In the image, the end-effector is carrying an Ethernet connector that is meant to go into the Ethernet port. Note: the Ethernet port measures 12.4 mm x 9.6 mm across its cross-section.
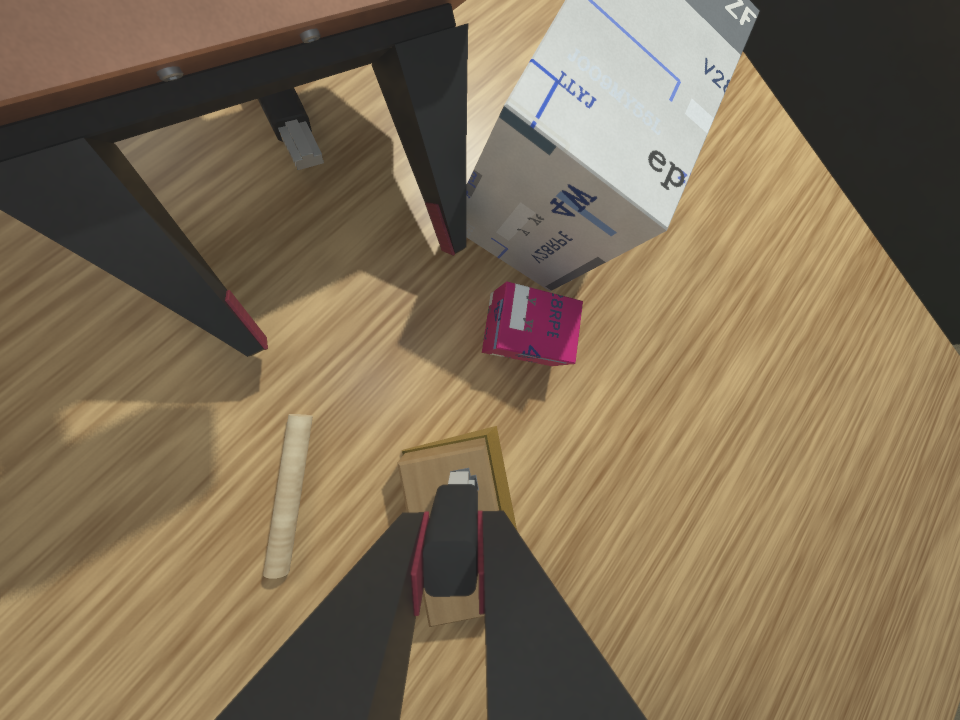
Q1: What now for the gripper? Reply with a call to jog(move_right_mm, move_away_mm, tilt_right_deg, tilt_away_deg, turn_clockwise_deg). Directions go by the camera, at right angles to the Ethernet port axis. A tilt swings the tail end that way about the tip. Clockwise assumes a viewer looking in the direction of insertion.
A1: jog(1.0, 3.1, -1, -3, -10)

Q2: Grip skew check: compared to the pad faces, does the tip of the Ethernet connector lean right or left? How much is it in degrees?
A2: 0°
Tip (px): (459,486)
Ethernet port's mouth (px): (462,485)
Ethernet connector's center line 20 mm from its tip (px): (456,512)
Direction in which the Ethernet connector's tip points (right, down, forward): [-0.01, -0.06, 1.00]
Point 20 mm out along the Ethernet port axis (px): (459,505)
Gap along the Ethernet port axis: 1.1 cm
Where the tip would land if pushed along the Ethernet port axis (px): (461,477)
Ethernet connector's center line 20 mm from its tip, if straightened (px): (455,508)
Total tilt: 4°
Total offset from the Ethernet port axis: 0.3 cm
